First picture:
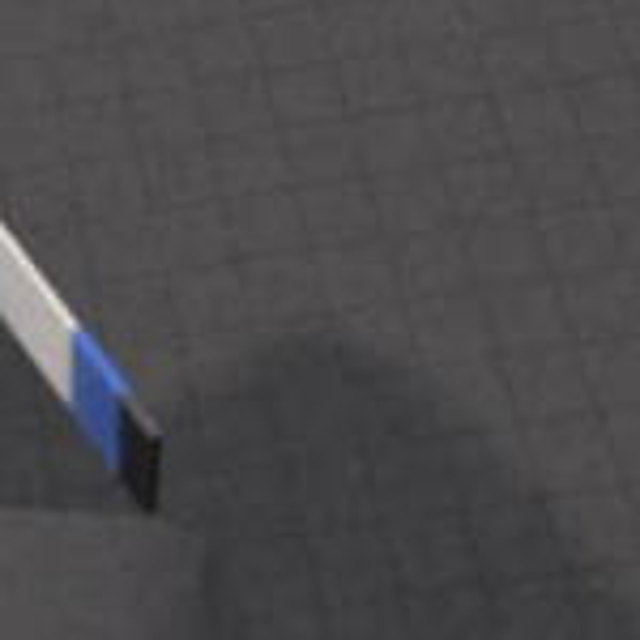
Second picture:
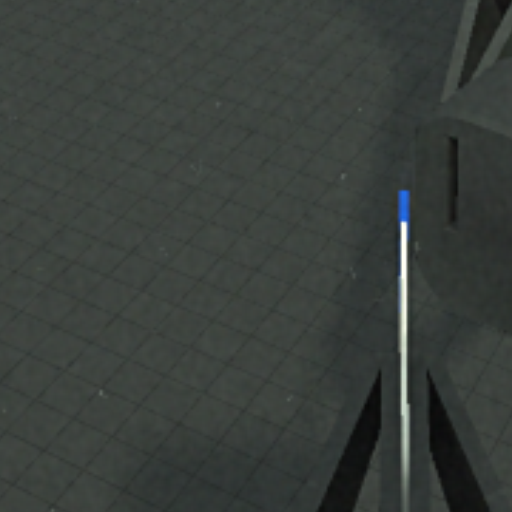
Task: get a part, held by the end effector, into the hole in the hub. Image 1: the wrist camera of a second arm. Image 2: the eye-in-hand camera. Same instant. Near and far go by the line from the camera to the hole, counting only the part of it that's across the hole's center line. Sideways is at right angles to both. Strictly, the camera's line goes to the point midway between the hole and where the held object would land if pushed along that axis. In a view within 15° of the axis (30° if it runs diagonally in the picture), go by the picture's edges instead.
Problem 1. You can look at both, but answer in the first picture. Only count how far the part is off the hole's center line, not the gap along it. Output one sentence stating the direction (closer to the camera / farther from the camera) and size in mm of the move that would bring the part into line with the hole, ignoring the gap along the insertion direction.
Move it 0.9 mm closer to the camera.
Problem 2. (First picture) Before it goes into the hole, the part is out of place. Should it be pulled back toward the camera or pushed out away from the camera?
Pulled back
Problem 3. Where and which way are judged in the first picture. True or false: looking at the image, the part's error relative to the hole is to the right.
True
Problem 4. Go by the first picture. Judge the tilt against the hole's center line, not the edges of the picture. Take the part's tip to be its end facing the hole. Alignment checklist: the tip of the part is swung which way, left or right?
right
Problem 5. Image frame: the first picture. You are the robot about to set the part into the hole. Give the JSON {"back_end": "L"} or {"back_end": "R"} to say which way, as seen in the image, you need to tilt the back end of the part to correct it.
{"back_end": "R"}
